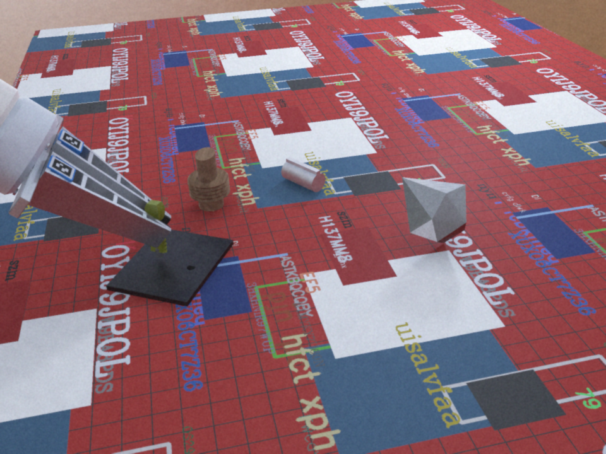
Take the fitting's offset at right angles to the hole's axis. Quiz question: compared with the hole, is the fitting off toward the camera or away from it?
Away from it
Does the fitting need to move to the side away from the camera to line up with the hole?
No
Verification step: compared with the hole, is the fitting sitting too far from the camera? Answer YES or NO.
YES
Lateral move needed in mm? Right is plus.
20.4 mm
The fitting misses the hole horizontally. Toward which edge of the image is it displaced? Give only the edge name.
left
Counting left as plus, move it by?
-20.4 mm
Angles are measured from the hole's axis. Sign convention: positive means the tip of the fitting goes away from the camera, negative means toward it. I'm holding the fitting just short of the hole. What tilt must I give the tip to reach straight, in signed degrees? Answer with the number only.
4.8
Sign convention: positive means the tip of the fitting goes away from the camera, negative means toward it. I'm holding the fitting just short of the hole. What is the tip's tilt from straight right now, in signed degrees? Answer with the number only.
-4.8
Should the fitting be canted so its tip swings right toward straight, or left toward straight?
Right
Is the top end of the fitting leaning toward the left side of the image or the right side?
Right side
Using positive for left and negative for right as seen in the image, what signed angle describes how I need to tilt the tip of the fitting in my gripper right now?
-3.7°
